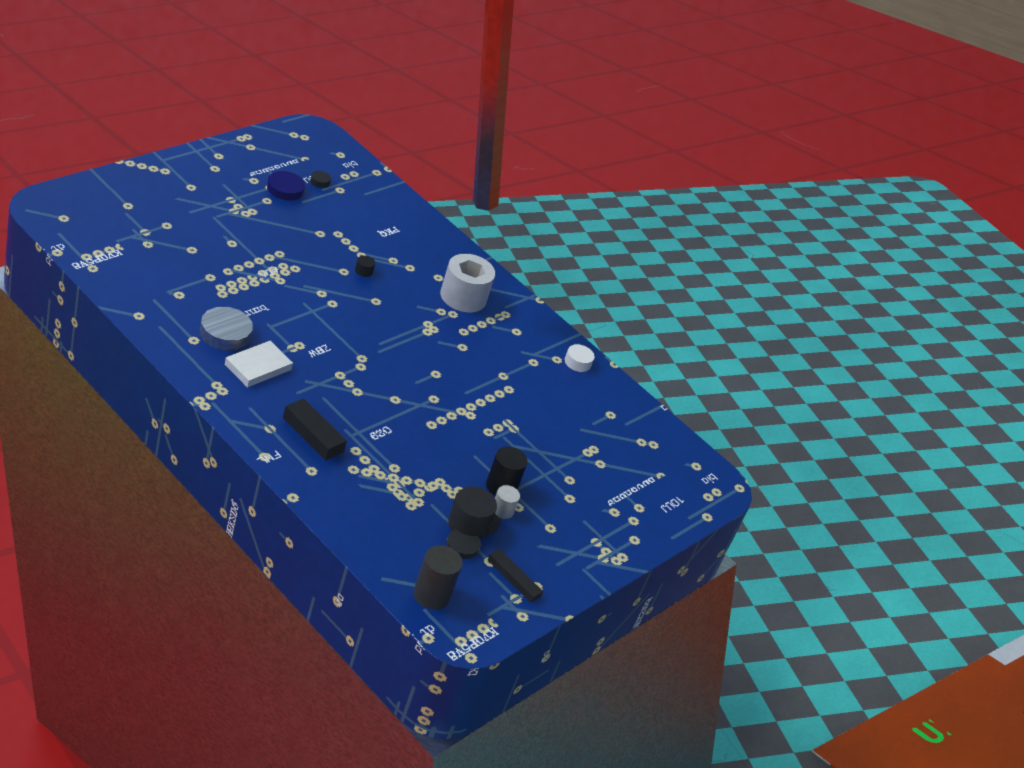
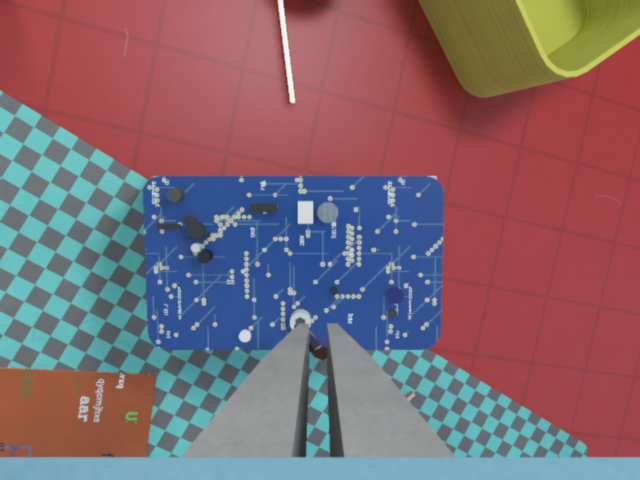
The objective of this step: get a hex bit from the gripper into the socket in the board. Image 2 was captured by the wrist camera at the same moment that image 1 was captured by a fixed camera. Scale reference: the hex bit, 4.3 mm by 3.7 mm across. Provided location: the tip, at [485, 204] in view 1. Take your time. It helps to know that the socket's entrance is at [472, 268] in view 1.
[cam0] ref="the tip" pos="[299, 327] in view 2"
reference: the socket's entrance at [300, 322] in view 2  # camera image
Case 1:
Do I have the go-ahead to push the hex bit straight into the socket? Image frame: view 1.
Not yet. Swing the hex bit's rear end 11 deg right, pivoting on its tip. Move the hex bit 1 mm right and 1 mm away from the camera. Then push it straight in.
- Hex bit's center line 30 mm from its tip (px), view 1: [497, 35]
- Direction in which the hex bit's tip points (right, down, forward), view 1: [-0.07, 0.76, 0.64]
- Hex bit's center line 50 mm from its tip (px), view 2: [319, 350]
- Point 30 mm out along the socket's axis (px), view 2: [297, 344]
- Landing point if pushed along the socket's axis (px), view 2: [300, 318]
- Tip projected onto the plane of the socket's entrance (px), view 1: [465, 271]
